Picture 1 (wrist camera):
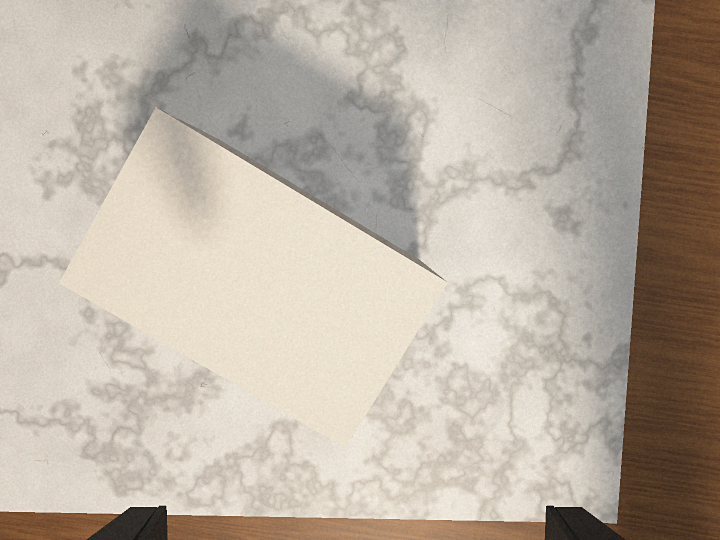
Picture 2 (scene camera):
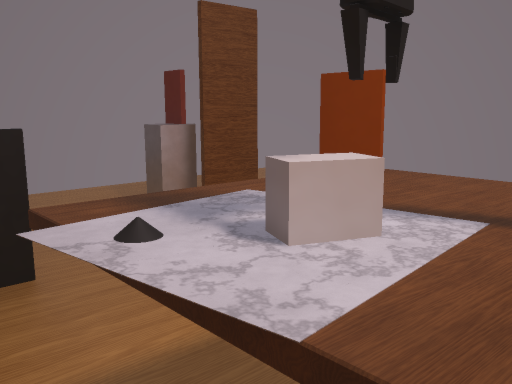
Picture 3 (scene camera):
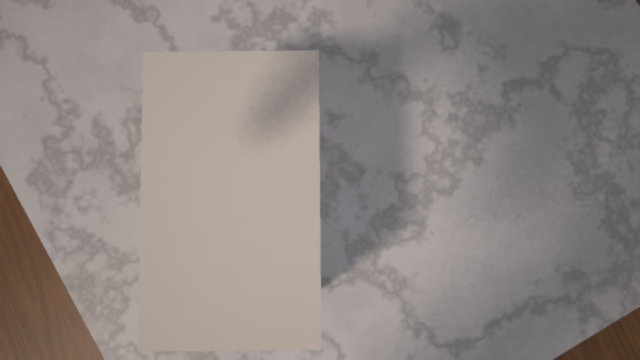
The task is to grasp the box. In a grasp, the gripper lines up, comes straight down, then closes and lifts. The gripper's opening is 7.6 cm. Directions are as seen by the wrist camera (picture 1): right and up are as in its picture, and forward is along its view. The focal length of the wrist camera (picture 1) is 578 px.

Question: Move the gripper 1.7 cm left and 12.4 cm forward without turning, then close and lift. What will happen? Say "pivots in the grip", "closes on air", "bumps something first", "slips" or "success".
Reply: slips

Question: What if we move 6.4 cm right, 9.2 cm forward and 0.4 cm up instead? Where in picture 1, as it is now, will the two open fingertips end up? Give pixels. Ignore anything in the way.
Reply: (430, 406) and (639, 406)

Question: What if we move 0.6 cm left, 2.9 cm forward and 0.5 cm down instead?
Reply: (182, 499) and (484, 499)

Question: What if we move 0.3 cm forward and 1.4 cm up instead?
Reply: (172, 459) and (540, 459)

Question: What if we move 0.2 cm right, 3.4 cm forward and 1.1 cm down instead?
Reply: (219, 517) and (510, 517)

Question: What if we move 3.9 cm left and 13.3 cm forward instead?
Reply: (179, 393) and (355, 393)

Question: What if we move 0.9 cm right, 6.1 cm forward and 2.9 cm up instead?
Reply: (262, 348) and (510, 348)
